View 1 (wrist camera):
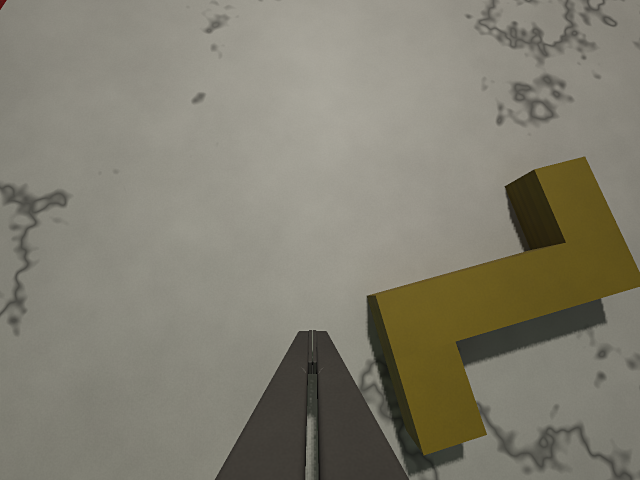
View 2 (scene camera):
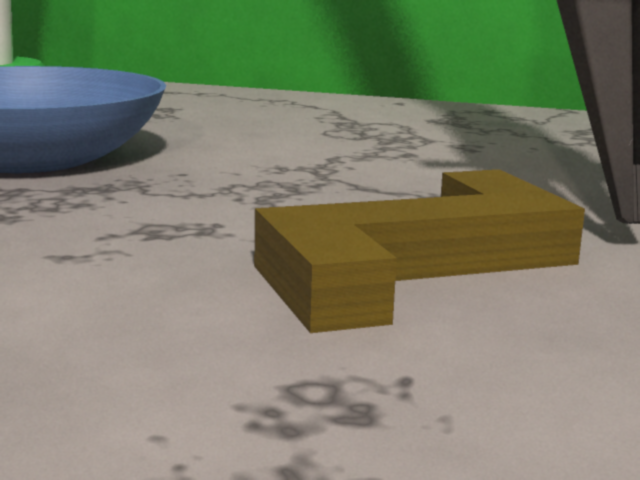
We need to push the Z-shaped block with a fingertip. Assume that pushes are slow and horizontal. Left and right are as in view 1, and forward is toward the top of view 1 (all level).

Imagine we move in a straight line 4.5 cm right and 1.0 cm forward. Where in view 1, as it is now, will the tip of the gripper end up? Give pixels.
[406, 312]

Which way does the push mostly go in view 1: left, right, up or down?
right

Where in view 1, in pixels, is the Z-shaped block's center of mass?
[497, 290]

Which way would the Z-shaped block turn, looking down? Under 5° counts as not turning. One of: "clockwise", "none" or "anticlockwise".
none
